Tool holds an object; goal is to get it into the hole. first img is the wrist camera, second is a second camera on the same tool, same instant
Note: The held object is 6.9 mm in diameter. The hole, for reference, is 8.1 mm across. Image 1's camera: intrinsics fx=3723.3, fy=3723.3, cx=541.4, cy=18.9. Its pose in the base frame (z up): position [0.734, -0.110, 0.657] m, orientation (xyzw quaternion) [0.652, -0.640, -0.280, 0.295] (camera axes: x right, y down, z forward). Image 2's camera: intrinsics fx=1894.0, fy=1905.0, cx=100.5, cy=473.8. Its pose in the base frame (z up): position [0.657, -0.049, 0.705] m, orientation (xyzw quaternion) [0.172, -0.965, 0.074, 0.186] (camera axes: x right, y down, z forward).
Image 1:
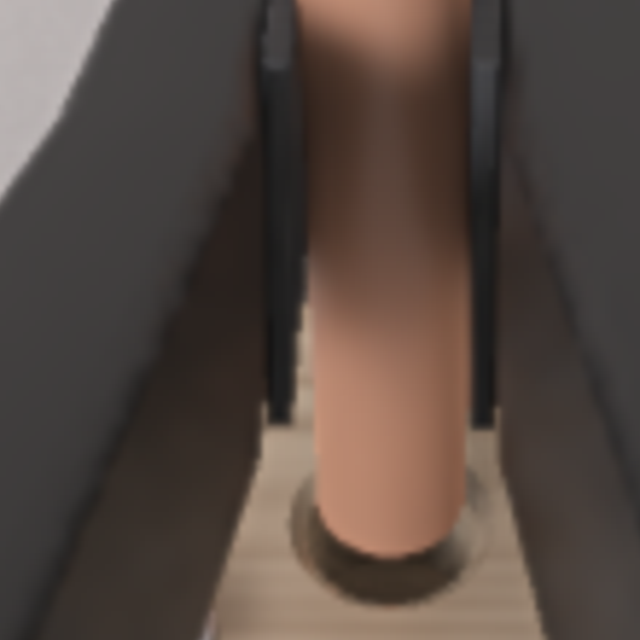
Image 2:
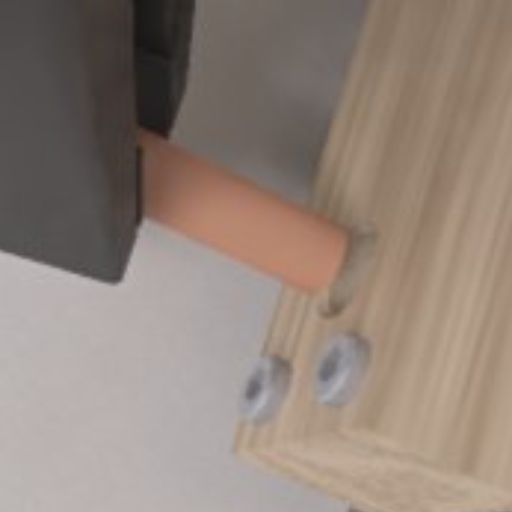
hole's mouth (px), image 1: (391, 522)
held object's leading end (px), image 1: (391, 493)
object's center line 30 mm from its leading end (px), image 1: (385, 69)
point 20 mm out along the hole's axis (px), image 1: (389, 258)
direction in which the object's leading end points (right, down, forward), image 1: [-0.02, 0.67, 0.74]
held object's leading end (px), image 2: (325, 260)
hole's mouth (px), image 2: (346, 269)
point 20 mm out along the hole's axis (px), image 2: (155, 177)
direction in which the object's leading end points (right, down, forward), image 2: [0.87, 0.36, 0.33]
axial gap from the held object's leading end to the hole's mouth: 2 mm
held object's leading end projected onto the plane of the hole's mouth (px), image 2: (344, 269)
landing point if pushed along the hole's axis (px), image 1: (391, 518)
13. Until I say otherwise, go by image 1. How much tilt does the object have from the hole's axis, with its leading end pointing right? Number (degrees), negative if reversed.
0.2
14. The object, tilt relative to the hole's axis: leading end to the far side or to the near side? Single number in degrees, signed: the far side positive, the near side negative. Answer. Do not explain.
0.0
